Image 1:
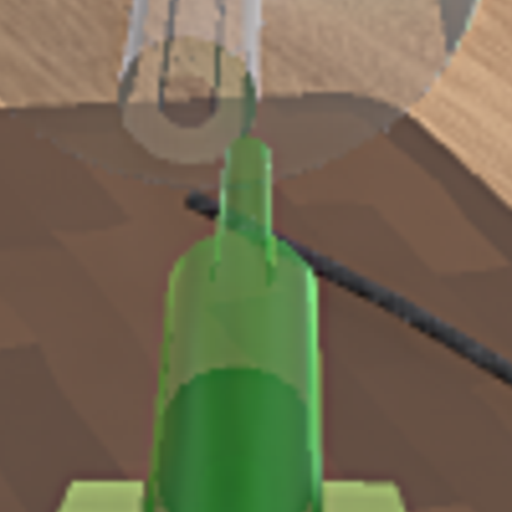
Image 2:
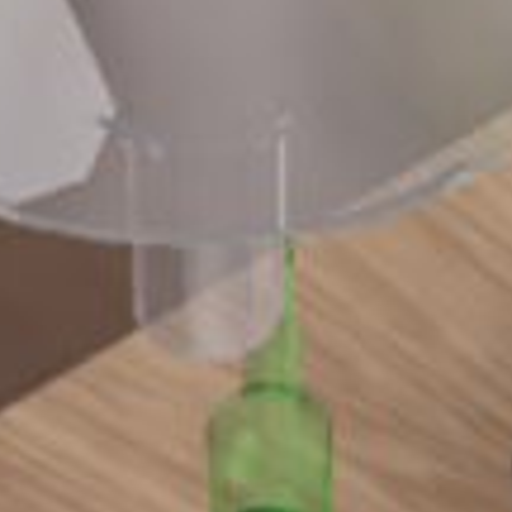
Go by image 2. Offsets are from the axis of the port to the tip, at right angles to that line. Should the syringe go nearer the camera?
Yes
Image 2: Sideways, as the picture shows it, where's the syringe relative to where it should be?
Too far right
